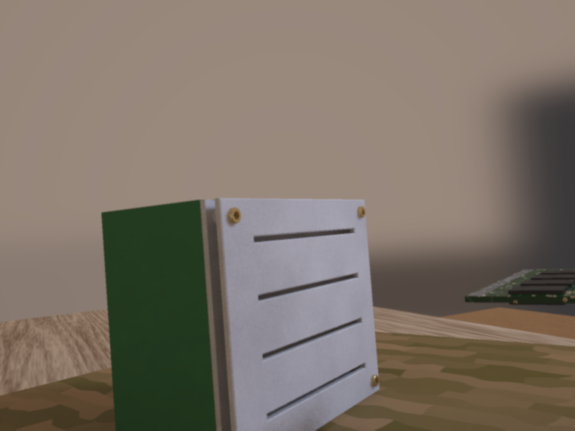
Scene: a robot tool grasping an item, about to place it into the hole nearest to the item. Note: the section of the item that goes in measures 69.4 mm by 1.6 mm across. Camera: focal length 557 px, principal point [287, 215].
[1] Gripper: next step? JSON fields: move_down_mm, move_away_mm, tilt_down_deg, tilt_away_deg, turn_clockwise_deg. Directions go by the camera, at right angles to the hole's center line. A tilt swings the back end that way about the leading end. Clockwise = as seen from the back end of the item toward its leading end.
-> {"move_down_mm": 0.1, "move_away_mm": 0.0, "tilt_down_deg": 0, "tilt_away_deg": 0, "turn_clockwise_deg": 0}

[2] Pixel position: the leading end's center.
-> [498, 283]

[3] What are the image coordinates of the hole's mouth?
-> [315, 285]

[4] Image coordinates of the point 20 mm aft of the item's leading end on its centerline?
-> [570, 282]

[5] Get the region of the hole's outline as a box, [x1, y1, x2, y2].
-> [260, 273, 357, 300]

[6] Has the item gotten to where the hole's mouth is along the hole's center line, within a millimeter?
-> No

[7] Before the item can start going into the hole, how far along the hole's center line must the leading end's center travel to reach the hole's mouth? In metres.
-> 0.066 m

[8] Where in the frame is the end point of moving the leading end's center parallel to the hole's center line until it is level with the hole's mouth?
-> [315, 285]

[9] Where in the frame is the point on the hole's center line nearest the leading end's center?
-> [498, 283]
